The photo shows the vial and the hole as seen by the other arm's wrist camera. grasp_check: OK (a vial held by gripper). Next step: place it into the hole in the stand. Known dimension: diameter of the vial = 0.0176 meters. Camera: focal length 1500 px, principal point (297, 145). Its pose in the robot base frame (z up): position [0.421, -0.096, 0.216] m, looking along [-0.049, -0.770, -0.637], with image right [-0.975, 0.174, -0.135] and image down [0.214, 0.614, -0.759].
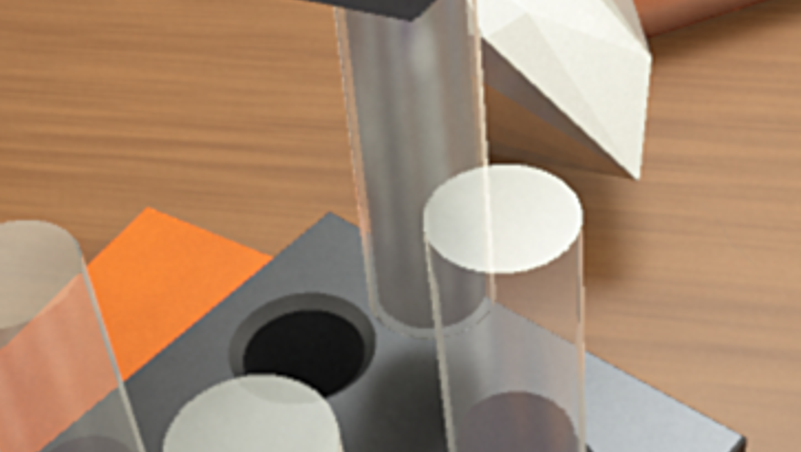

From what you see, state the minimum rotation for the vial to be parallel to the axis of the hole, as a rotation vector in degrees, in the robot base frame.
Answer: [-6, 2, 0]
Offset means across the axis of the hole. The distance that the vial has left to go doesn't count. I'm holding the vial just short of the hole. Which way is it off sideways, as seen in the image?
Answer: Right.
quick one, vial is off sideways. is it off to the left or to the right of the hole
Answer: to the right
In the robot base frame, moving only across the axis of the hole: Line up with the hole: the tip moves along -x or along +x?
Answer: +x
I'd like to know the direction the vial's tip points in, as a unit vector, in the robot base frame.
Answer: [0.03, 0.11, -0.99]
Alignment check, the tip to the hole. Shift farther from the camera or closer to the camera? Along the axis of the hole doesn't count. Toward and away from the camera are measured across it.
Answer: Farther
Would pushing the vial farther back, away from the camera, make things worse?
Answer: No
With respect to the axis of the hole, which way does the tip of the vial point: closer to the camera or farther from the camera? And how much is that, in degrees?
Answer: 6.4° closer
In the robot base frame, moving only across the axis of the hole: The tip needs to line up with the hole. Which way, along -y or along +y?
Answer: -y
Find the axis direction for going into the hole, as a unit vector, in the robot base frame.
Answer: [0.00, 0.00, -1.00]
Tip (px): (432, 301)
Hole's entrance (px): (302, 346)
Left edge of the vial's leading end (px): (376, 309)
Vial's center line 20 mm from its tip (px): (421, 185)
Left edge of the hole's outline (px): (240, 355)
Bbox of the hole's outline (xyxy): [241, 301, 363, 394]
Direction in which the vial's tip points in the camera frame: [0.12, 0.83, 0.55]
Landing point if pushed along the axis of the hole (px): (438, 355)
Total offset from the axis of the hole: 20 mm
